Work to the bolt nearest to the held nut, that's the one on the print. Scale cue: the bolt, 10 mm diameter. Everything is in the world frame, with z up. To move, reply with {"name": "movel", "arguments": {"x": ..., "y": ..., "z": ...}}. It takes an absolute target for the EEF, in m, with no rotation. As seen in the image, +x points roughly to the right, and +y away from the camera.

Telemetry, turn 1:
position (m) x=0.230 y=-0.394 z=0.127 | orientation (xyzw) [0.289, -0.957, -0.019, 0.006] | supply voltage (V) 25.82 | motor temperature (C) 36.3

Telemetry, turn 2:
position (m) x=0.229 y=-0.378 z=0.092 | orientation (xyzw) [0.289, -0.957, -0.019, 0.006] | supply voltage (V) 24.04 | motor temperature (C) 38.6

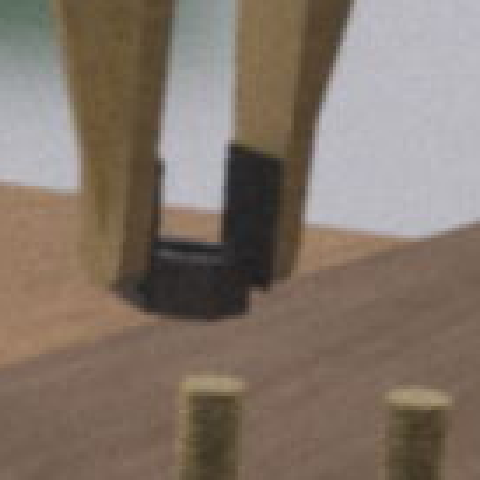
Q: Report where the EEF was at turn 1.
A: x=0.230 y=-0.394 z=0.127
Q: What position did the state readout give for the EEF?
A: x=0.229 y=-0.378 z=0.092
